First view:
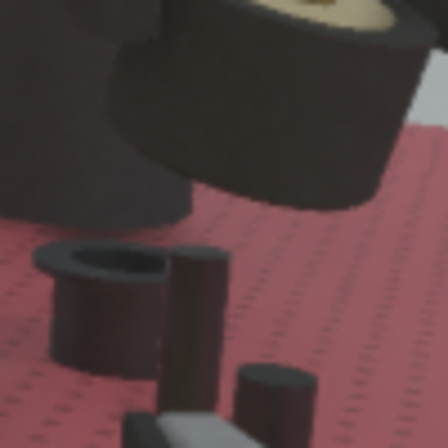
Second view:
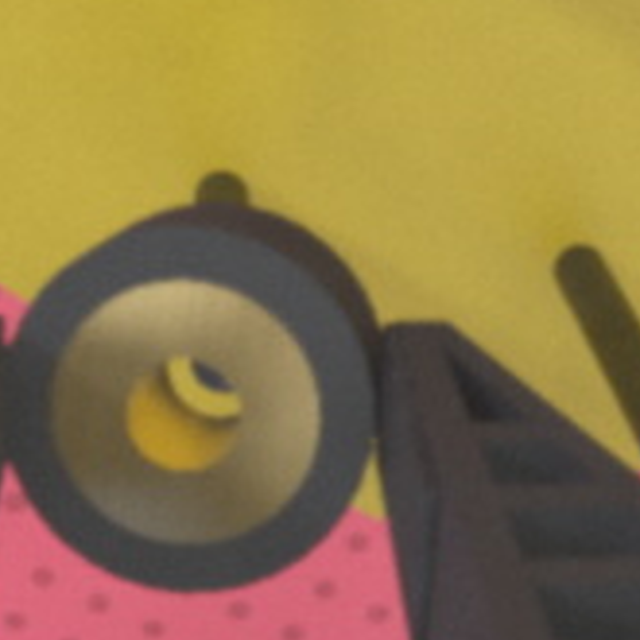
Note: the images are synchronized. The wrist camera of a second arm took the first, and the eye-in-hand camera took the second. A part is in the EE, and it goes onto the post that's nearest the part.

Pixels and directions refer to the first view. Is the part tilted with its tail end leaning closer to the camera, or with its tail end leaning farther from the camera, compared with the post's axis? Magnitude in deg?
Closer, 9°
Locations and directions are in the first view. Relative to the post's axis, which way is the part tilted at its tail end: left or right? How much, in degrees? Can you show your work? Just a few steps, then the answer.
Leading end at (235, 150)
10 mm back along its center line: (264, 69)
If it were straight, that would be at (243, 62)
The difference has a component of 21.3 px right
At about 9.37 px/mm, that's 21.3 / 9.37 = 2.3 mm
Its tail end leans asin(2.3 / 10) = 13° that way, so its leading end points left
Final answer: Right, 13°
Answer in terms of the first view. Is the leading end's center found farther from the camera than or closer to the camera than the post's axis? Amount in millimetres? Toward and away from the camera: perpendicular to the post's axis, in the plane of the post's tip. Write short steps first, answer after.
The first view: leading end at (235, 150), post at (200, 251)
The second view: leading end at (218, 367), post at (225, 362)
Let g be the gap along the axis, d the offset away from the first view's camera, and s the offset to the right in the first view
s ≈ 2.8 mm
In the first view it looks 11.7 mm out along the axis: 0.98 g + 0.21 d = 11.7
In the second view it looks 0.4 mm out along the axis: 0.42 g + 0.83 d - 0.36 s = 0.4
Solving: g = 13.0 mm, d = -4.9 mm
Final answer: Closer, 4.9 mm
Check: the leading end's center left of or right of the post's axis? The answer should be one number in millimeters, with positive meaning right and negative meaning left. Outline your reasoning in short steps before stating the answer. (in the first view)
Leading end at (235, 150), post at (200, 251)
Gap along the axis ≈ 13.0 mm
Pushed straight on, it lands at (224, 262)
Its miss has a component of 25.6 px right
Scale that way ≈ 9.03 px/mm
Offset = 25.6 / 9.03 = 2.8 mm
Final answer: +2.8
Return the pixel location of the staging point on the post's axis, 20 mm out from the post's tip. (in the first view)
(215, 81)
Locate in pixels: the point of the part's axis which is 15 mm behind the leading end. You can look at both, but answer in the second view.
(192, 402)
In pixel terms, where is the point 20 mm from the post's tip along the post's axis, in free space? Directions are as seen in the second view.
(227, 454)
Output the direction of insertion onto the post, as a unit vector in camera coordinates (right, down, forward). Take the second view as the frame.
[0.02, -0.24, 0.97]
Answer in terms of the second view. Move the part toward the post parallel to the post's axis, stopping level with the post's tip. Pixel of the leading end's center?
(217, 312)
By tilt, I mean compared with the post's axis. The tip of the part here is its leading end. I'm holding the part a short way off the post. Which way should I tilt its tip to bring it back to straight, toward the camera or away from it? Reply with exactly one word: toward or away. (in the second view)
toward
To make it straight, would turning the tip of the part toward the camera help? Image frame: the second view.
Yes
